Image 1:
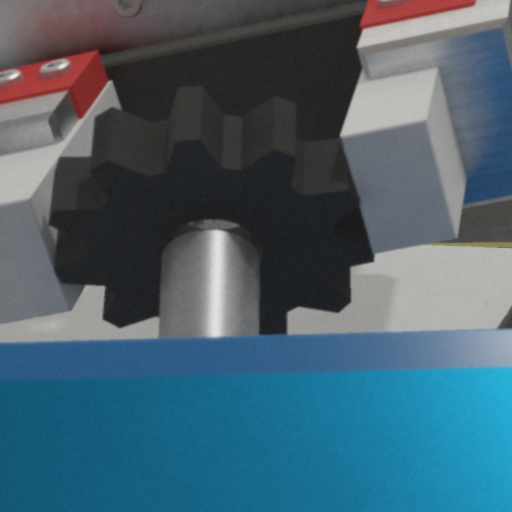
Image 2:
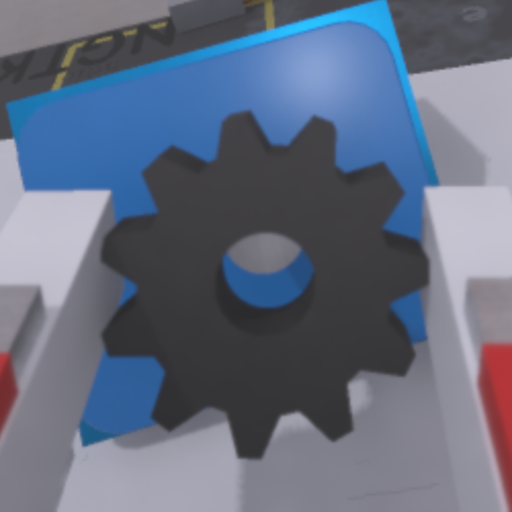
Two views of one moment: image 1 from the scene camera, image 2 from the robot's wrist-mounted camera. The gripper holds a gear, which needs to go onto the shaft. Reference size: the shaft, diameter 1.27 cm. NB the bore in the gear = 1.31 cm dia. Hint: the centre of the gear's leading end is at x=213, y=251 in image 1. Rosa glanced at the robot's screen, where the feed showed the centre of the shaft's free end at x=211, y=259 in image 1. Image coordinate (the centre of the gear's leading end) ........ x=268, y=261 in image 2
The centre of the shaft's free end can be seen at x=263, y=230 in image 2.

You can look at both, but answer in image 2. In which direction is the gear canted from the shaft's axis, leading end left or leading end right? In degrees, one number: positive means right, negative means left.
-0.8
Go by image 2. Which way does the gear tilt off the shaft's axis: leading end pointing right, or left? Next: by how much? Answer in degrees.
0.8 degrees left
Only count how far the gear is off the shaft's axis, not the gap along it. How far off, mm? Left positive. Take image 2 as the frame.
-1 mm
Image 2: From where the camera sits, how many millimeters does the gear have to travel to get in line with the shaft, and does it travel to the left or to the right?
1 mm, to the left
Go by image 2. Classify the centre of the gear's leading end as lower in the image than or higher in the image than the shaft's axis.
lower
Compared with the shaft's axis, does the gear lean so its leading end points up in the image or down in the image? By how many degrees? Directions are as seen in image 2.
3.0 degrees up
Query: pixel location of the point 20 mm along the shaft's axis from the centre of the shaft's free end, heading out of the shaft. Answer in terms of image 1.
x=214, y=143
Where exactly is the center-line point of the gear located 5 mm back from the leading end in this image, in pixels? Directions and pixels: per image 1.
x=214, y=223
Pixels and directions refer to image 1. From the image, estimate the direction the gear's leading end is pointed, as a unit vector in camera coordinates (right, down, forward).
[0.06, 0.78, -0.62]
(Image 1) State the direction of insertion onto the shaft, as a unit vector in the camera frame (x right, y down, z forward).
[0.06, 0.81, -0.58]
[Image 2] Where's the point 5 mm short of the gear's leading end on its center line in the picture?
x=267, y=272
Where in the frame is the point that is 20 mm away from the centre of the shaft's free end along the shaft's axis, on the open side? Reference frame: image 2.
x=251, y=267
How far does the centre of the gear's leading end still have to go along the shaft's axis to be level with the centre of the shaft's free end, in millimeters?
4 mm
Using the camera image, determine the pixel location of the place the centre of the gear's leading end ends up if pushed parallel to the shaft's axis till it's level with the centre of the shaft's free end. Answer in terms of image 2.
x=270, y=253
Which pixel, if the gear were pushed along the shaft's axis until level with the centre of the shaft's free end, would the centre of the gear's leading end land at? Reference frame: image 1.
x=212, y=275
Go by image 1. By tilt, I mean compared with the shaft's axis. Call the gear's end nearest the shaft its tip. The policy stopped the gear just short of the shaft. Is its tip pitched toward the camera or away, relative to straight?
Its tip is pitched toward the camera.
